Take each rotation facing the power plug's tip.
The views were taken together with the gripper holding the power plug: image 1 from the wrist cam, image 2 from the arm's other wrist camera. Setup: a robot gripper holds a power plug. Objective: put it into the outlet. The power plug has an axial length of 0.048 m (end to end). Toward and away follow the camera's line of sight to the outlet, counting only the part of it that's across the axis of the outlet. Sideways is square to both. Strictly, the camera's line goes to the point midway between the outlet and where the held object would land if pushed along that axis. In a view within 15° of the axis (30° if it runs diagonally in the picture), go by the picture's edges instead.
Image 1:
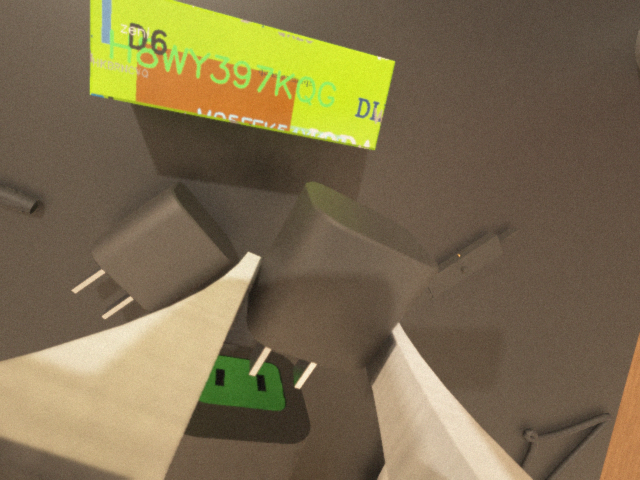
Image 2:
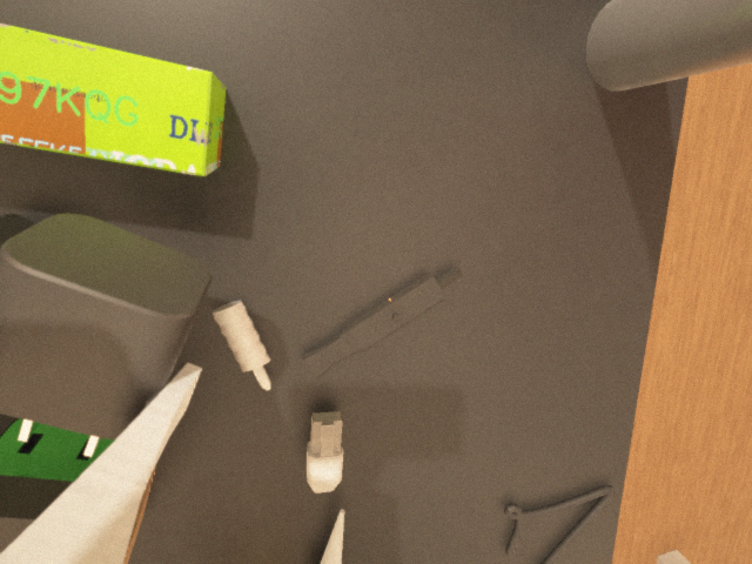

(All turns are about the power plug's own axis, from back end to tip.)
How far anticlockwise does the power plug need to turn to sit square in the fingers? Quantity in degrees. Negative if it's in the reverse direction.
10.9
